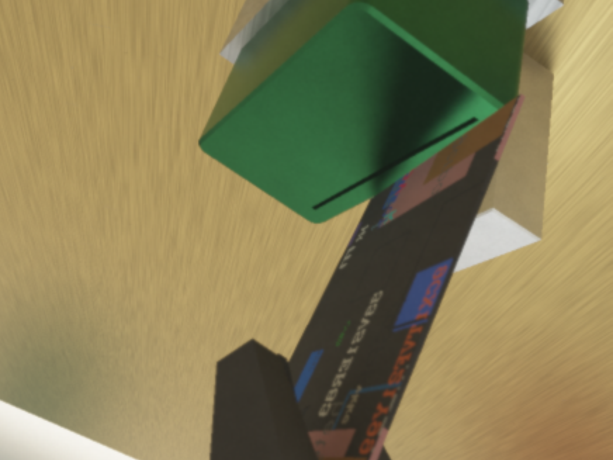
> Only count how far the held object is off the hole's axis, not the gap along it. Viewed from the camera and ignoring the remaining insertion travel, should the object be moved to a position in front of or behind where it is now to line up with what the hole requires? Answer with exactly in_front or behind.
behind
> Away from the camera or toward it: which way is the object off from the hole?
toward
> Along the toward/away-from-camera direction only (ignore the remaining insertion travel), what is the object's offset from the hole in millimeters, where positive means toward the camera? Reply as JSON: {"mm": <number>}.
{"mm": 13.1}
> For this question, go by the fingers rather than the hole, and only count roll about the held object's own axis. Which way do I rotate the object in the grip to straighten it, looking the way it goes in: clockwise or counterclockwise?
clockwise
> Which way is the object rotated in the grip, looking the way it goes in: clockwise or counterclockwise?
counterclockwise
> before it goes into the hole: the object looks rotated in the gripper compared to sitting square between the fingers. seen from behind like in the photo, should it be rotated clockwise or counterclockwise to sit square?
clockwise
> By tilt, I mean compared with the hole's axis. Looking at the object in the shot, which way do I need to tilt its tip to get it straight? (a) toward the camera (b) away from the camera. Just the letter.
b
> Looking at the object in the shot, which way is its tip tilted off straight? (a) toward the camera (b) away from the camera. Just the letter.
a
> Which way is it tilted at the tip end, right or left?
right
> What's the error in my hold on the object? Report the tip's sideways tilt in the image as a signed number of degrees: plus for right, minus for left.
10°
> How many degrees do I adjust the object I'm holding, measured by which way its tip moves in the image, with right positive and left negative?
-10°
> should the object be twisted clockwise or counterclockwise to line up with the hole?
clockwise
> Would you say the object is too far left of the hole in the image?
No
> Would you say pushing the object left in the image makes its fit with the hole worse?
No
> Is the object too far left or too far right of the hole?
right
